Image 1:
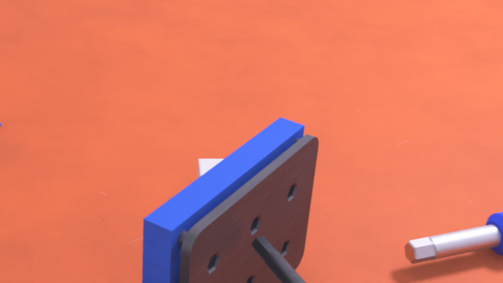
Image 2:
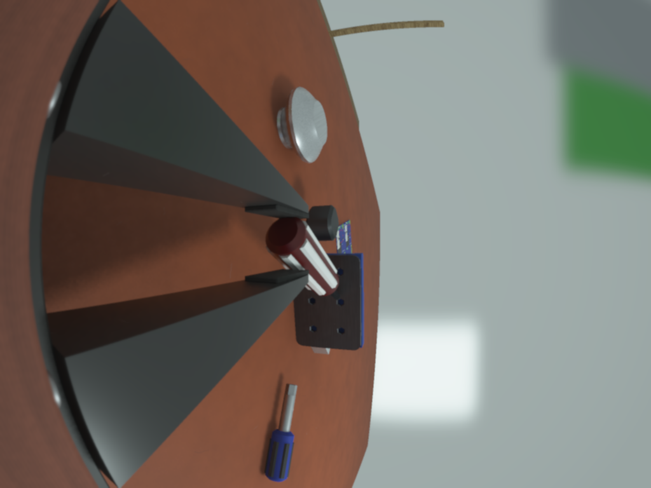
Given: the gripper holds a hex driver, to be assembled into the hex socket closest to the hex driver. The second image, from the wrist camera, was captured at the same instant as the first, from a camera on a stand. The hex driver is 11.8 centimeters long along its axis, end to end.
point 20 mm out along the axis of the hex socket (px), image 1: (304, 244)
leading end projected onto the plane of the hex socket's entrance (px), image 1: (246, 237)
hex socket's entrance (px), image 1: (255, 224)
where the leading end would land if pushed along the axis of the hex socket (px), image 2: (338, 295)

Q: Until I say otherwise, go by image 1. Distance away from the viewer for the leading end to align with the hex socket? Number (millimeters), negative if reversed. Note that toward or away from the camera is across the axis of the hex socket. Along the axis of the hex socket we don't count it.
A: +4.0

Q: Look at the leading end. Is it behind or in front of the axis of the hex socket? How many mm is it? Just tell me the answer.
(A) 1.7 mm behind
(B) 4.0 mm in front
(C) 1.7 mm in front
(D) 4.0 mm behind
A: B

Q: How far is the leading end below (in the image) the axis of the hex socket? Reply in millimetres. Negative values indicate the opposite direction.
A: +5.3

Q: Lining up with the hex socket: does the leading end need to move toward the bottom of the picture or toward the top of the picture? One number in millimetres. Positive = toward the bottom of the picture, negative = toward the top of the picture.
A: -5.3
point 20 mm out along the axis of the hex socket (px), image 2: (334, 308)
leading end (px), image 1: (258, 242)
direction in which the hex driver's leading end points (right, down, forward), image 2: [0.27, 0.45, 0.86]
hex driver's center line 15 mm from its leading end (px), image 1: (279, 266)

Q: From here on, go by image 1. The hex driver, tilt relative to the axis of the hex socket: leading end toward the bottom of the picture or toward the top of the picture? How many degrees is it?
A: up, 18.3°

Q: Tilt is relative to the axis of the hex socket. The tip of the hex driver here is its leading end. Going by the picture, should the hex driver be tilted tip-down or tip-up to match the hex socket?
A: tip-down
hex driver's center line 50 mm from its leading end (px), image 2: (321, 277)

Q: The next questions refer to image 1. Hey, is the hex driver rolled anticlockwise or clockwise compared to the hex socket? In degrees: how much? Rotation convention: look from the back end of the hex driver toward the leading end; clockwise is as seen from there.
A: Hard to tell from this view: probably between 14.0° clockwise and 14.0° anticlockwise. A closer look or another angle would help.

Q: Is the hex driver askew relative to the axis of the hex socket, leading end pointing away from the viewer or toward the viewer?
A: away

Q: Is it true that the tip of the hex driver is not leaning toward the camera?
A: Yes
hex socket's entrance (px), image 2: (340, 302)
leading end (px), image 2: (337, 296)
